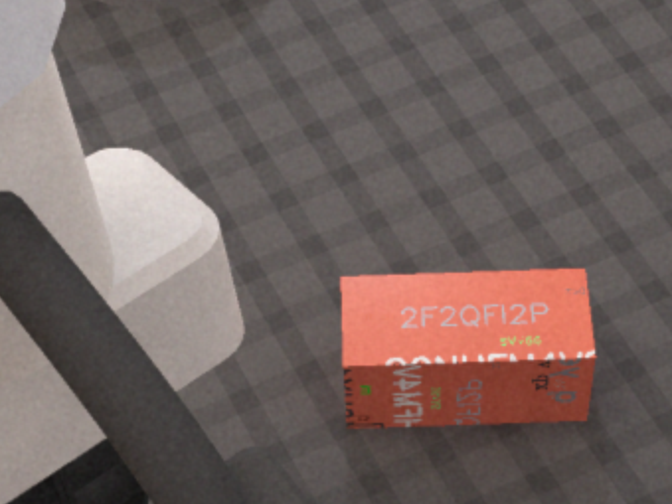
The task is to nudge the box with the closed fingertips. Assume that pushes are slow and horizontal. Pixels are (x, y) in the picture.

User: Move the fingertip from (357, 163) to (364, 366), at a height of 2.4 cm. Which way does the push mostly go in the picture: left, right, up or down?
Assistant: down

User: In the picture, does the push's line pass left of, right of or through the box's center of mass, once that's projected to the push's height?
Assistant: Left of it

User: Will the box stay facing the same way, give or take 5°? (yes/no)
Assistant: no
